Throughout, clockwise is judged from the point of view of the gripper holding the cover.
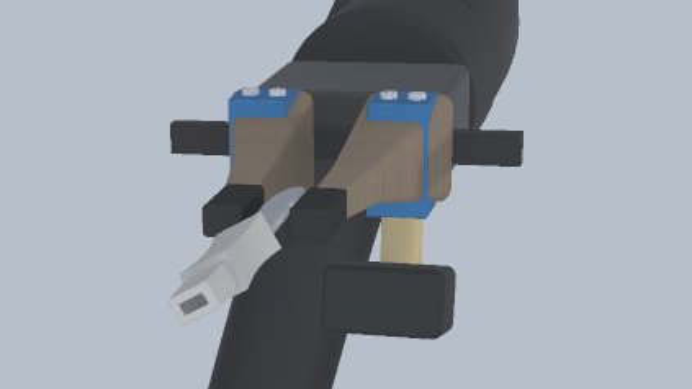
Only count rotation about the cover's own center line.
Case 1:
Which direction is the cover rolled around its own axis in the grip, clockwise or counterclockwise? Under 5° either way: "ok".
Clockwise
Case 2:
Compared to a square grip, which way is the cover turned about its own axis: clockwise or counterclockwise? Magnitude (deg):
Clockwise, 29°
